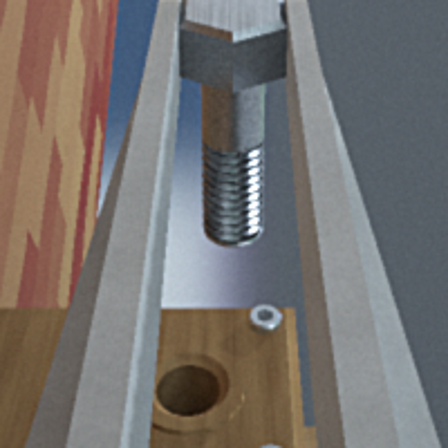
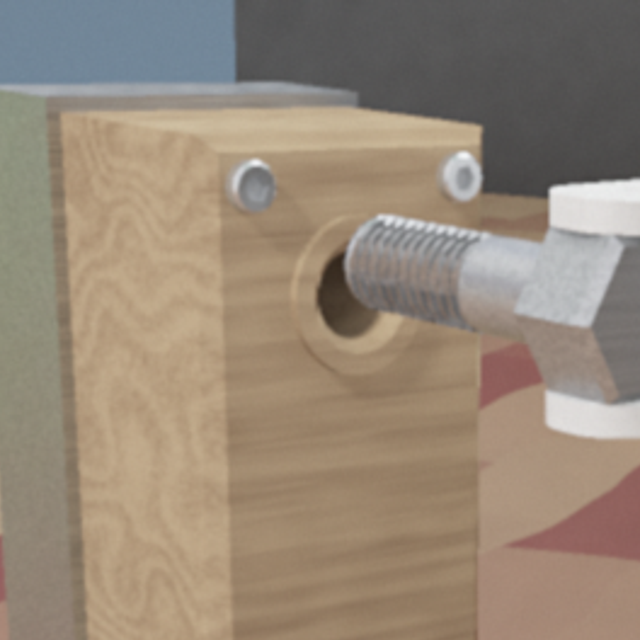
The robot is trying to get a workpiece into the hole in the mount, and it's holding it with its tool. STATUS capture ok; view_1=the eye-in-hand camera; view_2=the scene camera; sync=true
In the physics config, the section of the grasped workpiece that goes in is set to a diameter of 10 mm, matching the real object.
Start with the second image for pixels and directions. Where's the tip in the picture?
(381, 262)
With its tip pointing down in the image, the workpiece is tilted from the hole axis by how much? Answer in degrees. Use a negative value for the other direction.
0
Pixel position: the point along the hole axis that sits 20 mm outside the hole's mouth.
(475, 321)
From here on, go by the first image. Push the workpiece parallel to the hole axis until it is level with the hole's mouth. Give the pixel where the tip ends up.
(232, 324)
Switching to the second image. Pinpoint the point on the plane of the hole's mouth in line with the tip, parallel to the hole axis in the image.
(266, 238)
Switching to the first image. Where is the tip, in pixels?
(232, 229)
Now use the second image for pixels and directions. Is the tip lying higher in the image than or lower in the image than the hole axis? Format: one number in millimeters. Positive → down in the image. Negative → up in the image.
-4
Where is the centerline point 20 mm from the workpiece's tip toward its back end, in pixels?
(508, 289)
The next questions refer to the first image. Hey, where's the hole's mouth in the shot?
(188, 383)
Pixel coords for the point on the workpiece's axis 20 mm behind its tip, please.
(232, 124)
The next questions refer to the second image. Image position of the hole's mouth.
(361, 295)
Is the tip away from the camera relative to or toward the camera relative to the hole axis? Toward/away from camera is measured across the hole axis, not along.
toward
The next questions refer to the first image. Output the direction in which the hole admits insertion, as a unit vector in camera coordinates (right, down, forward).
[0.00, 0.91, 0.41]
